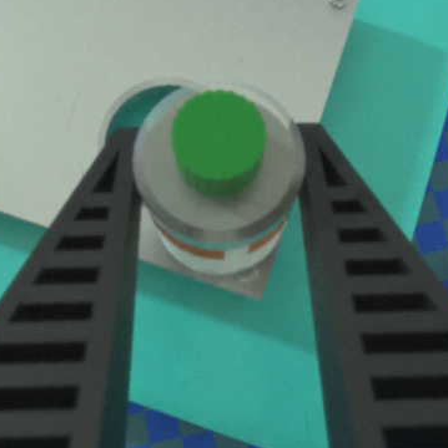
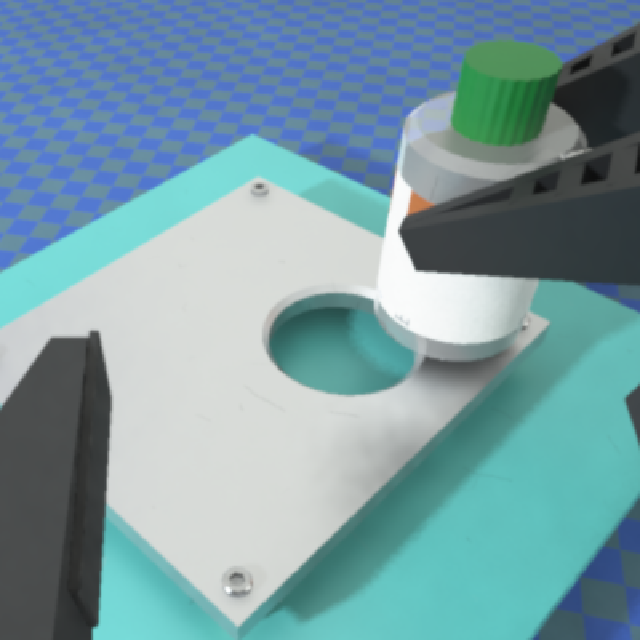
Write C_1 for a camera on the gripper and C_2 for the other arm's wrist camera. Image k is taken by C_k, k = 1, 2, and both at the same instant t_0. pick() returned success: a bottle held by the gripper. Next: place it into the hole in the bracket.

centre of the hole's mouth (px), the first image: x=167, y=142
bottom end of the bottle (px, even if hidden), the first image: x=220, y=212
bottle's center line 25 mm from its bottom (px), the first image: x=219, y=187
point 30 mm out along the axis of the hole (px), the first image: x=156, y=98
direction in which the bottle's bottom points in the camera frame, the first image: [0.00, 0.25, 0.97]
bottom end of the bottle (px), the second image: x=445, y=317
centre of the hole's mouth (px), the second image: x=343, y=335
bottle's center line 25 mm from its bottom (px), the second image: x=468, y=226
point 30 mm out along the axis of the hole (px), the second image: x=358, y=227
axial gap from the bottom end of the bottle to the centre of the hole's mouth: 2 mm
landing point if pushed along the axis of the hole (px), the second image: x=443, y=322
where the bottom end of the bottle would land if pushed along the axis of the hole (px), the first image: x=220, y=213
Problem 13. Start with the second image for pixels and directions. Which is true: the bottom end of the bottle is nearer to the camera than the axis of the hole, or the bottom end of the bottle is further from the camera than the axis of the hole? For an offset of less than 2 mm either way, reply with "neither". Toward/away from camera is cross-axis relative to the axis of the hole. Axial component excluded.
further
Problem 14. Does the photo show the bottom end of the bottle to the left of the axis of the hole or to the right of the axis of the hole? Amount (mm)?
21 mm right
